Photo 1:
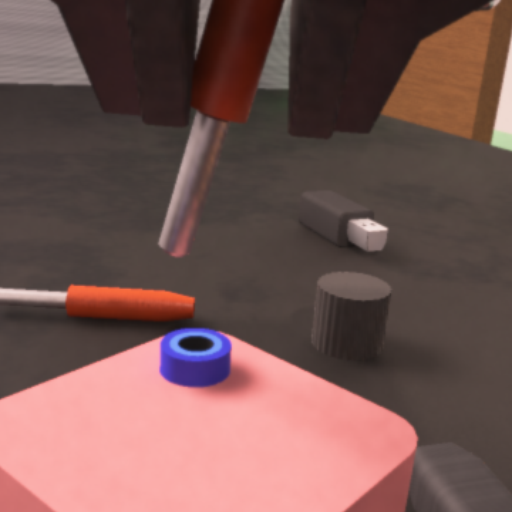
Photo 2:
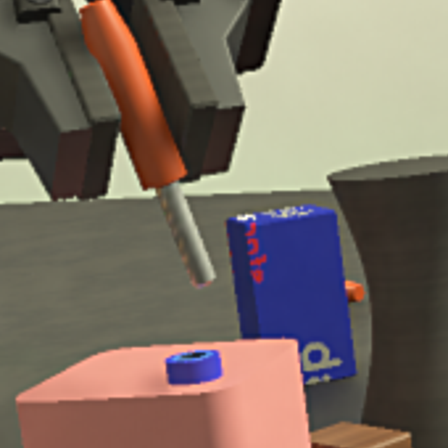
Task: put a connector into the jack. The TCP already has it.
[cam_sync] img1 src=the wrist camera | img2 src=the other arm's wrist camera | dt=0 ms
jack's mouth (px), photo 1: (196, 343)
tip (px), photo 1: (173, 251)
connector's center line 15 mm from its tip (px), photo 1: (207, 136)
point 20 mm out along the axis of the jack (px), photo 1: (201, 191)
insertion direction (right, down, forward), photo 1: [-0.09, 0.92, 0.37]
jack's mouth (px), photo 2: (192, 356)
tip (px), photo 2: (205, 283)
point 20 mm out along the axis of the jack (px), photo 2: (175, 235)
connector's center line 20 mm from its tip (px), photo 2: (159, 169)
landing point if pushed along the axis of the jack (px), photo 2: (215, 353)
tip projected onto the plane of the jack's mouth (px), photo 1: (171, 335)
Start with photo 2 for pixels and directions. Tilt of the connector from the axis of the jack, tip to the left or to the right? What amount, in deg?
13° right
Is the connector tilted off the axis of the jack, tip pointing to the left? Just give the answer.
no
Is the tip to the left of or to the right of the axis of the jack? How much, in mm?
3.7 mm right
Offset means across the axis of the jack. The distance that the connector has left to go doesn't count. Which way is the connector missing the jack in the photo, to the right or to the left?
It's missing it to the right.
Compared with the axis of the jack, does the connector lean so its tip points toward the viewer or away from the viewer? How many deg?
5° away
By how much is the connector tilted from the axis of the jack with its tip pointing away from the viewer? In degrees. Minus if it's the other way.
5
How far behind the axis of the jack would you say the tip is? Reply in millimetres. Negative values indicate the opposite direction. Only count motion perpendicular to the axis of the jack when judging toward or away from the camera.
-0.8
